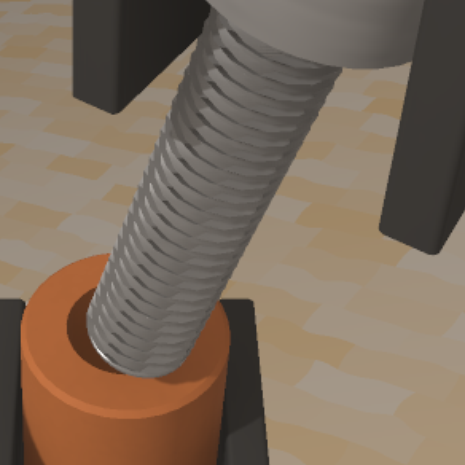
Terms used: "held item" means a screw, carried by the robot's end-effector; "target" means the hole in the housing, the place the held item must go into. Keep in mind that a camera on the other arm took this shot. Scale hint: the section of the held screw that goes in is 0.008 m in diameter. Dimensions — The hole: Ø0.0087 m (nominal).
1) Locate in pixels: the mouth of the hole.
[125, 326]

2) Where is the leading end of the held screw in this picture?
[139, 329]

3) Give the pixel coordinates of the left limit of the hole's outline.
[66, 322]

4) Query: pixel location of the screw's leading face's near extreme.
[135, 378]

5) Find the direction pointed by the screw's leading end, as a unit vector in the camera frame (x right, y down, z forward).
[-0.24, 0.72, 0.65]

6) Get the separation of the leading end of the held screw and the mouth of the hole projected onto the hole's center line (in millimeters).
2.5 mm

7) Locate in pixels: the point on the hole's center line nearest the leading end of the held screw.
[126, 302]

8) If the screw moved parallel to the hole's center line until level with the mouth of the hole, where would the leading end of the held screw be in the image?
[137, 353]

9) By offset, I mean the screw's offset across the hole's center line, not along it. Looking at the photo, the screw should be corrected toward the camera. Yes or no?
No

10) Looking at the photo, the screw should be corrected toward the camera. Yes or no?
No

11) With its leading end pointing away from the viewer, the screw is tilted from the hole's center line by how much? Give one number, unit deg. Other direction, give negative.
+8

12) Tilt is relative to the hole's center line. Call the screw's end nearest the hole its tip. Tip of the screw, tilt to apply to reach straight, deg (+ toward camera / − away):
8°

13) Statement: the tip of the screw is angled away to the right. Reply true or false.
false
